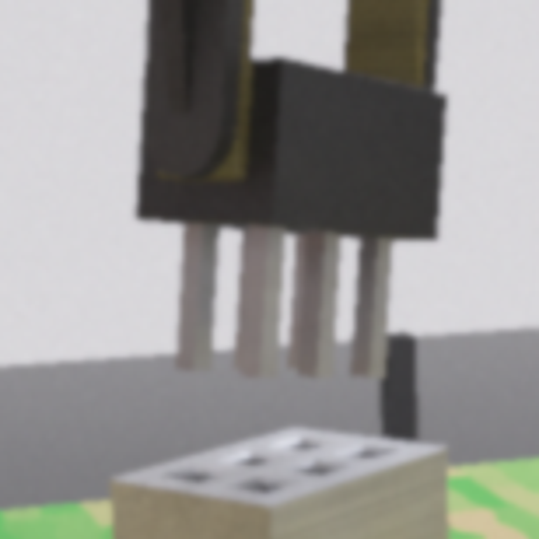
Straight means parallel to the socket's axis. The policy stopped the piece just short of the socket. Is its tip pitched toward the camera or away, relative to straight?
Its tip is pitched toward the camera.
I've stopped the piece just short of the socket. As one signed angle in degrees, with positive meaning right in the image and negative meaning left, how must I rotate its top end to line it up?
-5.4°
